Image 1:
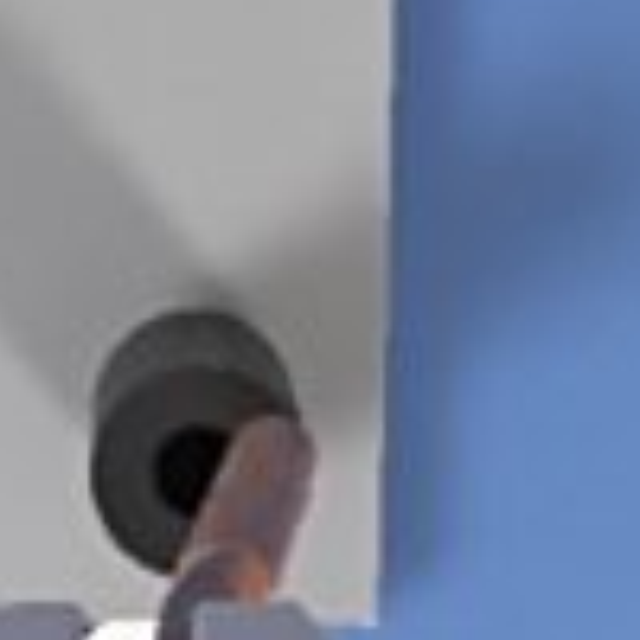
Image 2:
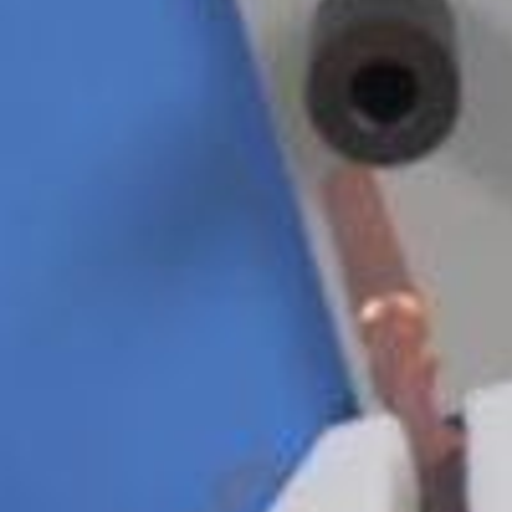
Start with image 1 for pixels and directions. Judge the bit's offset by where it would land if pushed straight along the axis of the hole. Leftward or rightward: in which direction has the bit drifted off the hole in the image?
Rightward
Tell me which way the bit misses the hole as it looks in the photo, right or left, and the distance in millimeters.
Right, 4.0 millimeters
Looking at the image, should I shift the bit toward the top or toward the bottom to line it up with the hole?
Shift it toward the bottom of the image.
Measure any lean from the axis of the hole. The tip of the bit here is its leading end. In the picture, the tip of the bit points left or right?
right
